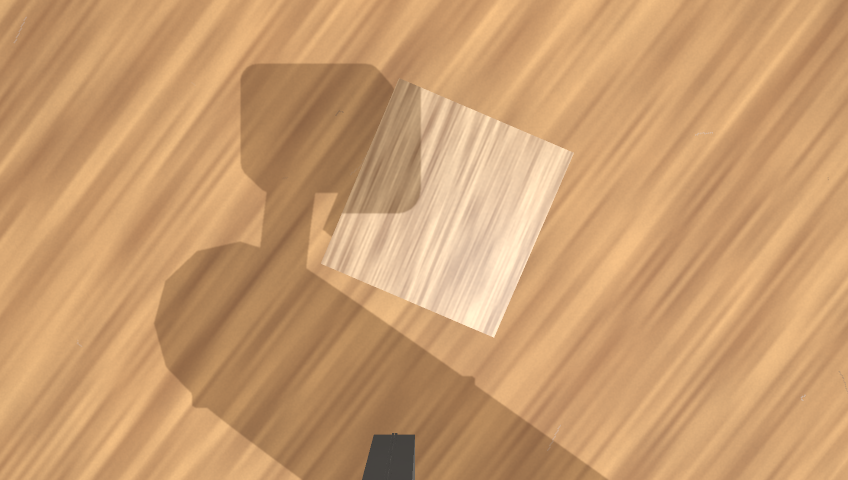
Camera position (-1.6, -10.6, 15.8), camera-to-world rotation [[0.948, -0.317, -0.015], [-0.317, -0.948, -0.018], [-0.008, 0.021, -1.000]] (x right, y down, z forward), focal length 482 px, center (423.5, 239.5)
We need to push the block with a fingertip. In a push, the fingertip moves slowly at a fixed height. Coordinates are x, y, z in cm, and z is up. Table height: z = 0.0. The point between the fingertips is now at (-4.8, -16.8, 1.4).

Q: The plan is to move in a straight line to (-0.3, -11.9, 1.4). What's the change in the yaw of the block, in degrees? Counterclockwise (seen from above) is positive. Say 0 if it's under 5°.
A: 31
